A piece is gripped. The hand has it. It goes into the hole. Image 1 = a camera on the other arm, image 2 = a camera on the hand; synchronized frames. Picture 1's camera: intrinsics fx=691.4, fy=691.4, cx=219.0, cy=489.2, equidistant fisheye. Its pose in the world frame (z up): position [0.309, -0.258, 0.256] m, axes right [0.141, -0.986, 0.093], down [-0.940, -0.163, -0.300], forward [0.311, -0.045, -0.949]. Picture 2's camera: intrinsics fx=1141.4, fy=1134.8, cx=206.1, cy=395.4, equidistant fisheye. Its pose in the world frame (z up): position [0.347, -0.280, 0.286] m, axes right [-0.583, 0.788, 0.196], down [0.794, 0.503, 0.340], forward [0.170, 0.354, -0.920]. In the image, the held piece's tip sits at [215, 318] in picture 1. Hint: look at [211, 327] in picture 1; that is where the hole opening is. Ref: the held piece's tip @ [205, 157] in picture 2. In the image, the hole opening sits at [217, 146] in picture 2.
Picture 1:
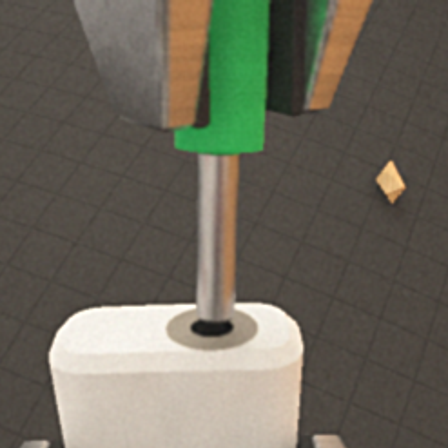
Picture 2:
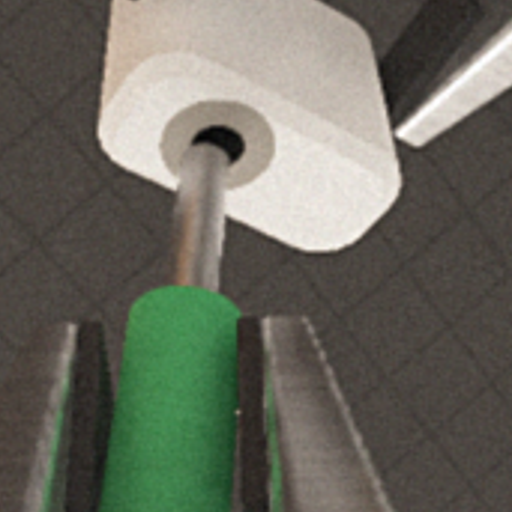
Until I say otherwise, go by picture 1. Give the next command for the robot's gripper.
Tilt the piece's tail end 6° to the near side, pivoting on its leading end. Shift the piece 1.3 mm to the near side. Then slide it straight in.
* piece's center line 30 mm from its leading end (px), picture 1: [222, 24]
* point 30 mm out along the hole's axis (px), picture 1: [206, 28]
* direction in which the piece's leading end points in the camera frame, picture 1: [-0.02, 0.81, 0.59]
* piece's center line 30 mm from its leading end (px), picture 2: [170, 464]
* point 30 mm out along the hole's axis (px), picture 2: [224, 434]
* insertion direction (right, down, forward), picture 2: [-0.01, -0.76, 0.65]
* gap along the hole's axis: 0.3 mm
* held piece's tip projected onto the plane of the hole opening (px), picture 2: [205, 155]
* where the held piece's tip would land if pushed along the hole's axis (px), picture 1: [215, 321]
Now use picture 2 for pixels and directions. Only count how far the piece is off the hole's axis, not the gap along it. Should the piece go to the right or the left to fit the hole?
It should go to the right.
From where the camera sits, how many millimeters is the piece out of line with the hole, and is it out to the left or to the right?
1.0 mm, to the left
